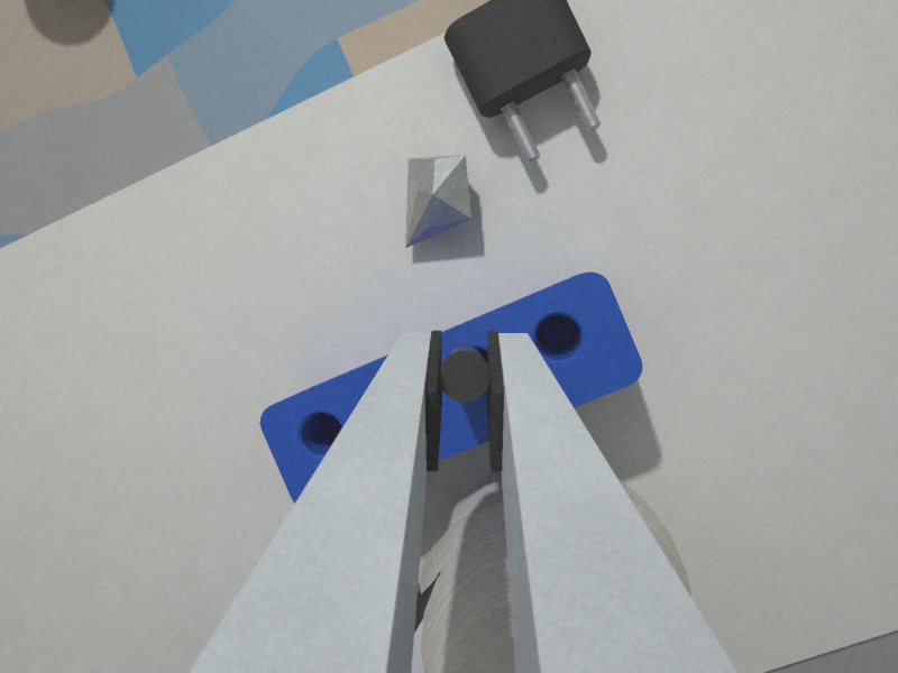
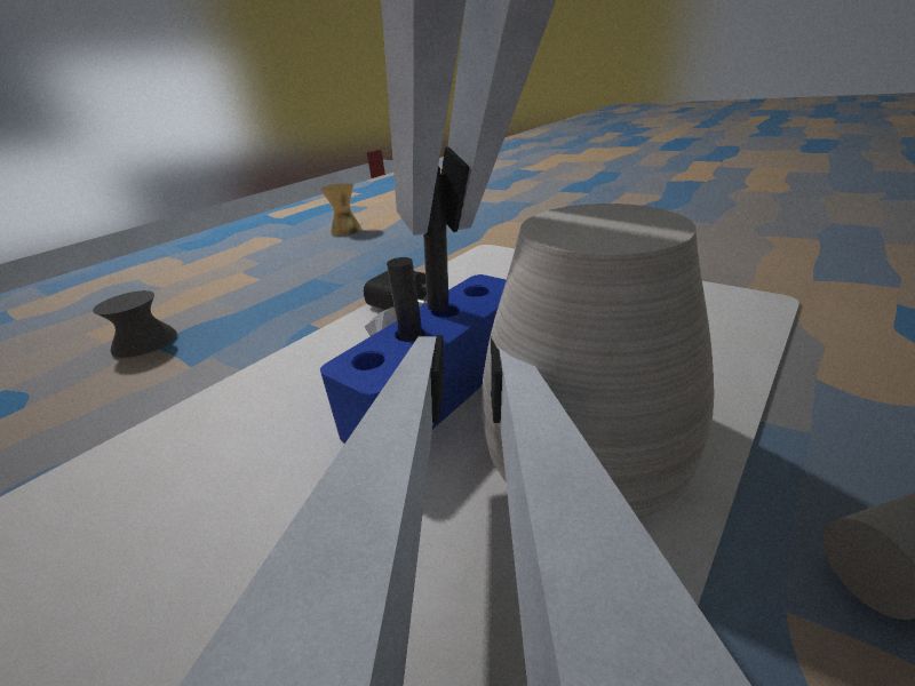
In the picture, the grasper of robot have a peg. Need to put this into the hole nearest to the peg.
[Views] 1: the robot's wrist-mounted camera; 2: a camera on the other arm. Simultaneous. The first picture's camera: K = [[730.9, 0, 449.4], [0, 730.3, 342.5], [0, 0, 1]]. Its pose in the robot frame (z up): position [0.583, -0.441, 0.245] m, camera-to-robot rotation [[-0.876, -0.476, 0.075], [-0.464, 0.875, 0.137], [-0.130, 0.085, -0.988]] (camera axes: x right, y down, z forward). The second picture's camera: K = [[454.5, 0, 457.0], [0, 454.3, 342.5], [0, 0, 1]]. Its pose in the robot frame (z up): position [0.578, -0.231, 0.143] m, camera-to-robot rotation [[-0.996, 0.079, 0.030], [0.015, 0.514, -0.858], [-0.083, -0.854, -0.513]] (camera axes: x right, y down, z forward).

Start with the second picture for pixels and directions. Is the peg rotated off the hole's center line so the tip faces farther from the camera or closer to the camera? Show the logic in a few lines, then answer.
If it were straight, the peg would be seen about 64° from end-on
It's seen about 70° from end-on
Its rear end leans 70 - 64 = 6° farther from the camera, so its tip points closer to the camera
Answer: Closer
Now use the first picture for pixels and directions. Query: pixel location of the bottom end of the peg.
[465, 363]
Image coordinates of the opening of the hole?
[476, 371]
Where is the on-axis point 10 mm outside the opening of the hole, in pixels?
[472, 376]
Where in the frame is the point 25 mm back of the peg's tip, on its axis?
[464, 368]
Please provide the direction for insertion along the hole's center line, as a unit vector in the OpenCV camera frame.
[0.13, -0.09, 0.99]
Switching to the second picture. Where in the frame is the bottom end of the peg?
[438, 306]
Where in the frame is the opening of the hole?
[446, 310]
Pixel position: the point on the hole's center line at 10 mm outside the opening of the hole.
[444, 289]
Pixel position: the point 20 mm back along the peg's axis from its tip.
[436, 262]
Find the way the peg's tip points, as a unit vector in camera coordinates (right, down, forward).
[0.02, 0.91, 0.41]
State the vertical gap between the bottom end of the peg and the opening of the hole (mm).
1.7
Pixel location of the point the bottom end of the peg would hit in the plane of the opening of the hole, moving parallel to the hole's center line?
[438, 310]
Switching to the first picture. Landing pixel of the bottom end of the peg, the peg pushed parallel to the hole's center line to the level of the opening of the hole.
[465, 363]
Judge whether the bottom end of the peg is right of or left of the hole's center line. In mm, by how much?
2.9 mm left
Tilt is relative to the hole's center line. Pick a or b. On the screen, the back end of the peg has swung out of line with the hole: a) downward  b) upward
b
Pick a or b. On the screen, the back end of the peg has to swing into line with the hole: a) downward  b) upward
a
